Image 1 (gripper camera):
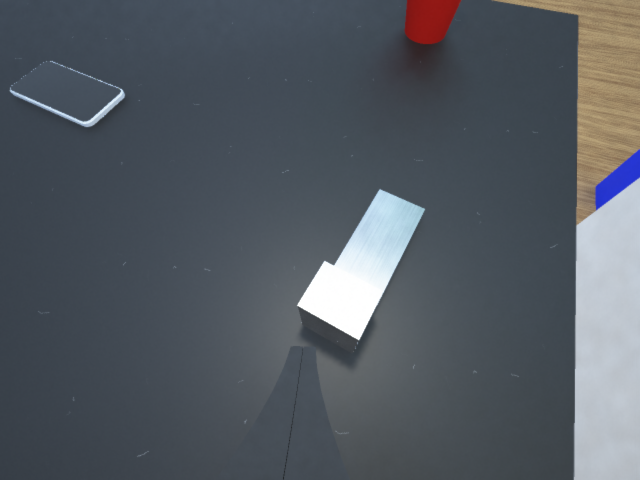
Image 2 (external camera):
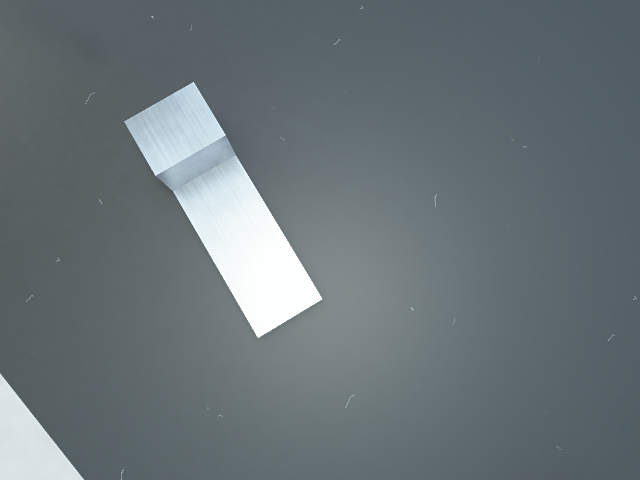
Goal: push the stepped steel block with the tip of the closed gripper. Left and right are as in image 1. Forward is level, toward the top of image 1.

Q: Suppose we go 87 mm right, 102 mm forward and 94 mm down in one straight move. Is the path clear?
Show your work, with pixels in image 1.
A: Path of the gripper's tip: (303, 351) to (416, 244)
Height above the table: 156 mm to 62 mm
Nothing is in the way.
Answer: Yes
